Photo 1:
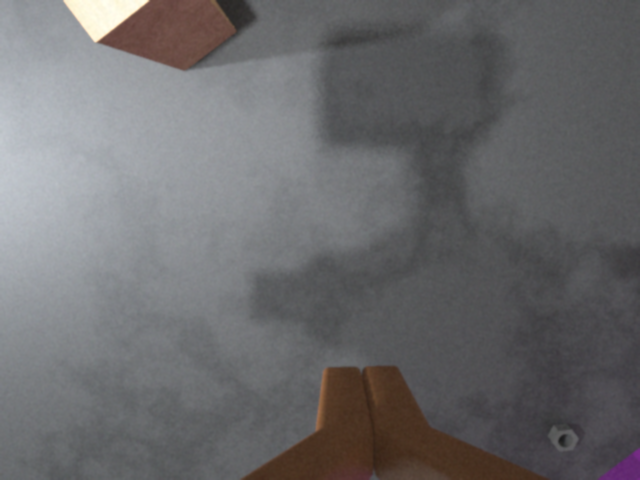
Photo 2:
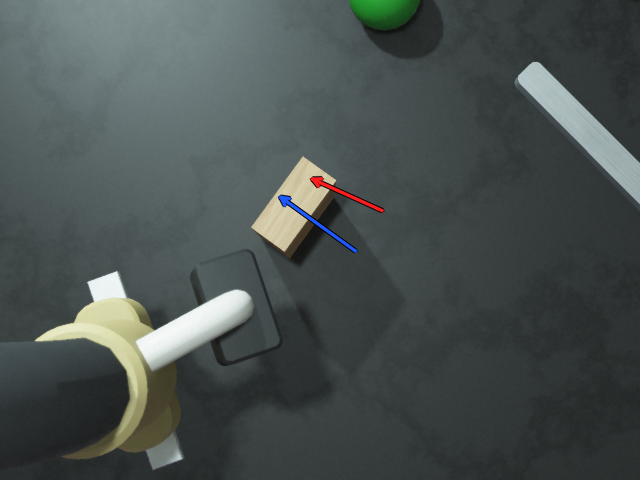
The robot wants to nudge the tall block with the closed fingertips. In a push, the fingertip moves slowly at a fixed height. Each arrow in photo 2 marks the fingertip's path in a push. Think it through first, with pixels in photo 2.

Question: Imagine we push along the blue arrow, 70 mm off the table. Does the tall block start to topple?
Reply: Center of mass: (295, 211)
Path: (355, 251) to (280, 197)
The push is 70 mm up, and the edge of the base is 12 mm past the center of mass.
Tipping takes table friction over about 0.2, and most tables have more.
Answer: Yes.
